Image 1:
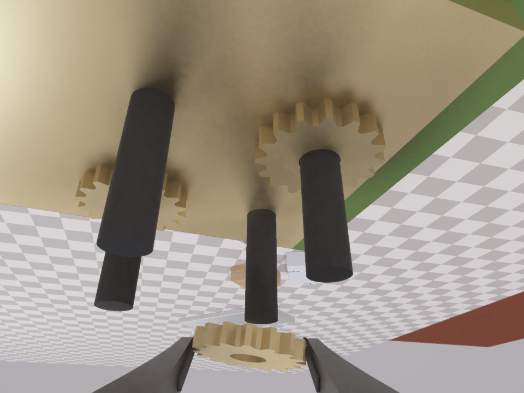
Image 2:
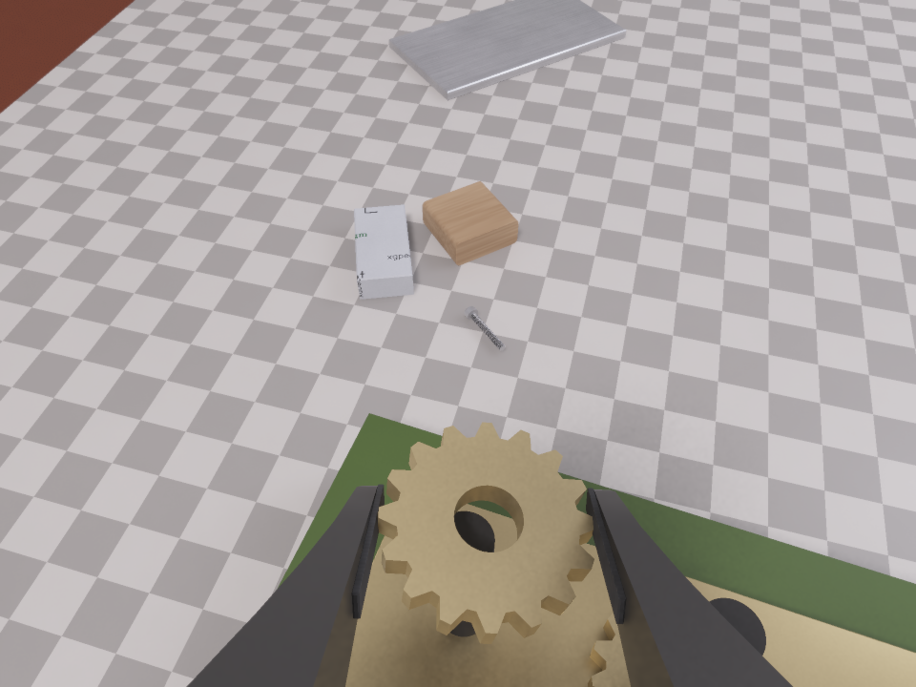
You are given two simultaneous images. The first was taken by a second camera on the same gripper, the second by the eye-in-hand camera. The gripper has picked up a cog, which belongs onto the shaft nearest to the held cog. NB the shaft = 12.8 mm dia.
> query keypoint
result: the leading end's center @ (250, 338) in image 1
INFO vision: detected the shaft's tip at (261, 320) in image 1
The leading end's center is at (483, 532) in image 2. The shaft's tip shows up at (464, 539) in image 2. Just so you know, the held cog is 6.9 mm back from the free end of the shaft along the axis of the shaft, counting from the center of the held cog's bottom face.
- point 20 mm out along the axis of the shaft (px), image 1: (260, 377)
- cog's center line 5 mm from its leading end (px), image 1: (248, 352)
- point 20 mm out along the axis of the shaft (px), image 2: (464, 495)
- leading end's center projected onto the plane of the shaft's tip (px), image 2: (483, 546)
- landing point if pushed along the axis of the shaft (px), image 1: (251, 319)
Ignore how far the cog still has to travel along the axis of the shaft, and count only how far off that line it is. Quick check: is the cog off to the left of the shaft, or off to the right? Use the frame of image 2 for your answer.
It's off to the right.
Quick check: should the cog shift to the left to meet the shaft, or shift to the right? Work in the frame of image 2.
It should shift to the left.
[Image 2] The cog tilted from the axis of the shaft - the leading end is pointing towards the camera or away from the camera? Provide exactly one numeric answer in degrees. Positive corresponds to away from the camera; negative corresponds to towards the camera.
+1
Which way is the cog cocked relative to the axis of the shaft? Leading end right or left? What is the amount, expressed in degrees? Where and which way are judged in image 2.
left, 7°
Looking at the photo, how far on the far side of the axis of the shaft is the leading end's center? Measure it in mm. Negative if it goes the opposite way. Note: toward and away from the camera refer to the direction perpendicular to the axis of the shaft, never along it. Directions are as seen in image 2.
-1.2
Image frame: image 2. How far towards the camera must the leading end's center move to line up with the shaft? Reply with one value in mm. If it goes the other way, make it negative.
-1.2
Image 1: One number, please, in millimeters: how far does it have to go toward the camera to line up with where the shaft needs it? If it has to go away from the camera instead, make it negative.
-1.3 mm
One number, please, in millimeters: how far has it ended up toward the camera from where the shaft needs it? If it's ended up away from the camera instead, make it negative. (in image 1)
+1.3 mm
